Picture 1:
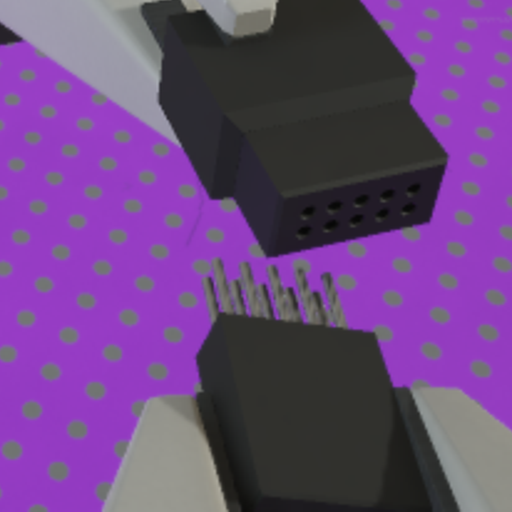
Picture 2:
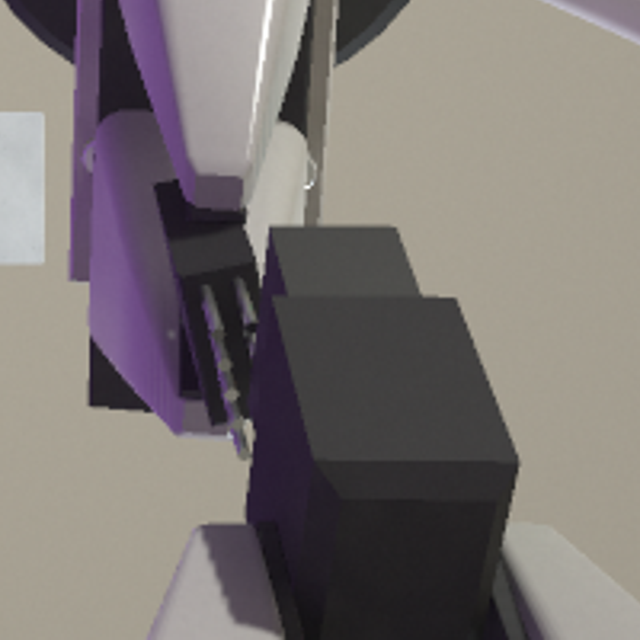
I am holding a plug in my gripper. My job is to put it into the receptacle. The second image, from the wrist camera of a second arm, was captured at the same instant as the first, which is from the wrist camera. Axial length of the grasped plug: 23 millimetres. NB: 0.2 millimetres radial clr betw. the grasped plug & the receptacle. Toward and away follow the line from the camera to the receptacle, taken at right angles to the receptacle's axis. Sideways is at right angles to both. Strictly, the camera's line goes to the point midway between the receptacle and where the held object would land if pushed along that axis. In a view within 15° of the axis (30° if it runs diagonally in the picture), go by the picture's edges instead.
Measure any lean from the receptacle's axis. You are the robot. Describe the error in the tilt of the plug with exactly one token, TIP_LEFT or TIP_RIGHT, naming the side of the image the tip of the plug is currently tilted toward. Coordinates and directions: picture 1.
TIP_RIGHT
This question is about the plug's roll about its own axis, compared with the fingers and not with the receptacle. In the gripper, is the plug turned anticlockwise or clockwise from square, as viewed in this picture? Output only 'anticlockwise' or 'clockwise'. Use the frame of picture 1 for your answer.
clockwise
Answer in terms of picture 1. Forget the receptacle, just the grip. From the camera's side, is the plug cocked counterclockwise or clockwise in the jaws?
clockwise
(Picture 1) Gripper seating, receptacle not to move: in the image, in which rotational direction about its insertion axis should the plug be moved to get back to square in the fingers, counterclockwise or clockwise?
Counterclockwise
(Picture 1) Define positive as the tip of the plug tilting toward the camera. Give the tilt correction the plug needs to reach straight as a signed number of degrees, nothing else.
6.2
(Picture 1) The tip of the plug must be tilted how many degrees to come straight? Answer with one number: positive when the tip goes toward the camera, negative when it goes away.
+6.2°
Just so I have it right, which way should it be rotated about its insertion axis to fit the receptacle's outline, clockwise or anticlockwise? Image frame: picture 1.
Anticlockwise
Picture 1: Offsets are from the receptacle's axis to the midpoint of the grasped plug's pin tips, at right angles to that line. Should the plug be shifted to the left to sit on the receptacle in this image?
No
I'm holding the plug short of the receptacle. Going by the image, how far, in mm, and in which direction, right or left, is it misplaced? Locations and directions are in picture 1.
10.0 mm, left
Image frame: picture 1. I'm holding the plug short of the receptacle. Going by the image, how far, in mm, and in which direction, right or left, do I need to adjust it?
10.0 mm, right
